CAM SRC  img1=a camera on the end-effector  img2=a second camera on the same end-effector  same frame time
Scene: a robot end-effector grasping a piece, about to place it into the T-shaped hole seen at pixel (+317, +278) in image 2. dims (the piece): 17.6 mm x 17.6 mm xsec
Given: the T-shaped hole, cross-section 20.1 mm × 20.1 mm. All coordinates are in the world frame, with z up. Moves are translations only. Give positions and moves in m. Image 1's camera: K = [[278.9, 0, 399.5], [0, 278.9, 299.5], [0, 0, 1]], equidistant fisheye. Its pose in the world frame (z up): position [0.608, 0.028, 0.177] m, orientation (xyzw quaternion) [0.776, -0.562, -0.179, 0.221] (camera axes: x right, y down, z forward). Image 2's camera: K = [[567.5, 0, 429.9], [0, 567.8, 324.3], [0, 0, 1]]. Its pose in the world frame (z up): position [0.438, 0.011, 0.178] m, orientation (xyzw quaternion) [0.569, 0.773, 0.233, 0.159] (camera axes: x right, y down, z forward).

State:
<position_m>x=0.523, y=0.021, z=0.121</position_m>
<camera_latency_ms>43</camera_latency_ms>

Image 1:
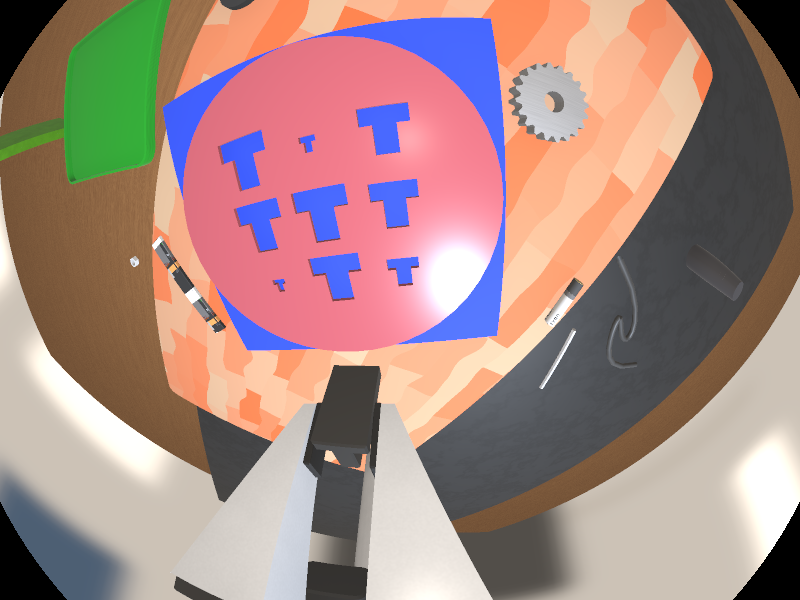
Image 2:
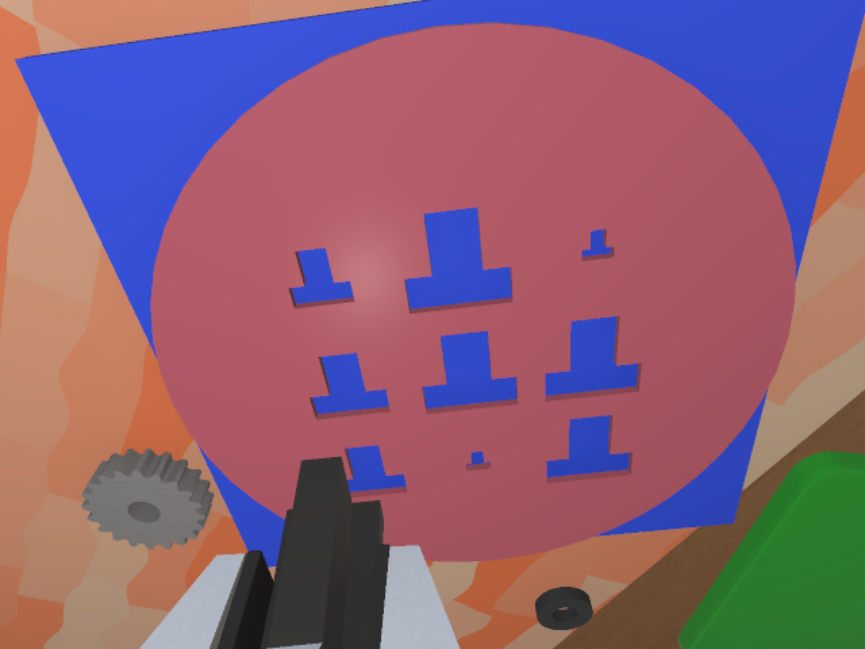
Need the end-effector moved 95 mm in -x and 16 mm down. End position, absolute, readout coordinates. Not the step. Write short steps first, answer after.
Now at x=0.523, y=0.021, z=0.121
Move by x=-0.095, y=0.000, z=-0.016
x: 0.523 - 0.095 = 0.428
y: 0.021 + 0.000 = 0.021
z: 0.121 - 0.016 = 0.105
=> x=0.428, y=0.021, z=0.105
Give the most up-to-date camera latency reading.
43 ms
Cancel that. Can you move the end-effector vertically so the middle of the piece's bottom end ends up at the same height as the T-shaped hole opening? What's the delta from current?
x=0.000, y=0.000, z=-0.087
